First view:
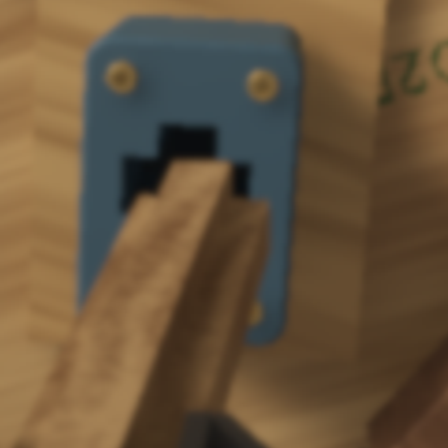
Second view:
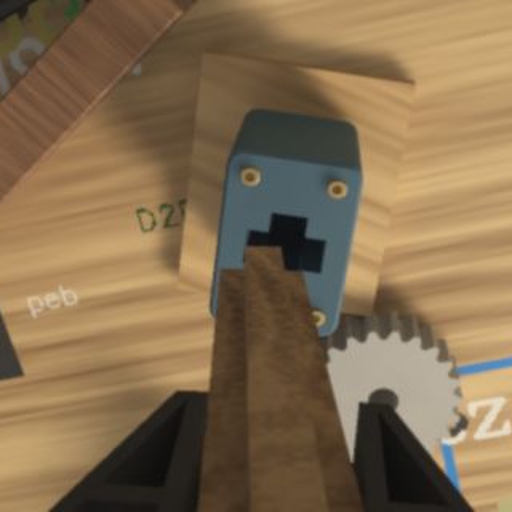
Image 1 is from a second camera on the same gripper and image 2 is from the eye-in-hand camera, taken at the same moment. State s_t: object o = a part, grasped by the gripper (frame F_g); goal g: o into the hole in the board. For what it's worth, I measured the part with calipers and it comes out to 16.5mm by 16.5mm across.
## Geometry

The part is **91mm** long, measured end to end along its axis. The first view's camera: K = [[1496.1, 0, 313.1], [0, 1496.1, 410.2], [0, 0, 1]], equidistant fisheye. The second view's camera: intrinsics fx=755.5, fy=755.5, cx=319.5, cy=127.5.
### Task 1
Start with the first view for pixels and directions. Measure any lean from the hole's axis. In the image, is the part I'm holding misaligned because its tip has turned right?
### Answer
Yes
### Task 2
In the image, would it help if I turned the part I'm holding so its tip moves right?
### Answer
No
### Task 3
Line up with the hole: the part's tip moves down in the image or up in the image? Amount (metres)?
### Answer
0.0008 m up
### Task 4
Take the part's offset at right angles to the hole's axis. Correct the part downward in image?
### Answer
No
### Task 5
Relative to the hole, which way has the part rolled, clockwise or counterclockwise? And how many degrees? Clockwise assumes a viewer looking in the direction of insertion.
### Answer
4° counterclockwise
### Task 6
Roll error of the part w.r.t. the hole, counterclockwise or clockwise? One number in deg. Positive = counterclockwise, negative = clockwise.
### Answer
4
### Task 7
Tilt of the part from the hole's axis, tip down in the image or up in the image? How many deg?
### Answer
10° up
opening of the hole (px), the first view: (185, 188)
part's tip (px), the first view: (205, 223)
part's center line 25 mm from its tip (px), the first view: (170, 311)
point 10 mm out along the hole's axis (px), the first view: (179, 203)
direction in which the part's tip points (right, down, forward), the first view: [0.09, -0.50, 0.86]
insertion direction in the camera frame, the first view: [-0.01, -0.35, 0.94]
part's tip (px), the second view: (260, 286)
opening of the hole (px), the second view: (284, 251)
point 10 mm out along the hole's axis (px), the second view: (281, 272)
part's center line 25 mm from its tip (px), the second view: (264, 335)
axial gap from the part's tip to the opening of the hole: 0.0181 m
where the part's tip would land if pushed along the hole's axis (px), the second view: (267, 247)
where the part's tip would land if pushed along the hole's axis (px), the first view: (212, 193)
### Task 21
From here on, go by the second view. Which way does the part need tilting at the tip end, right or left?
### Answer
Right
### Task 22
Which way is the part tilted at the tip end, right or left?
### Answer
Left
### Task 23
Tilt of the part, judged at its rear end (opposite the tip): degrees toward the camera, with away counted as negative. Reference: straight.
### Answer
11°
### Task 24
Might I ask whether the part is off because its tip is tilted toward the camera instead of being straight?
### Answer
No
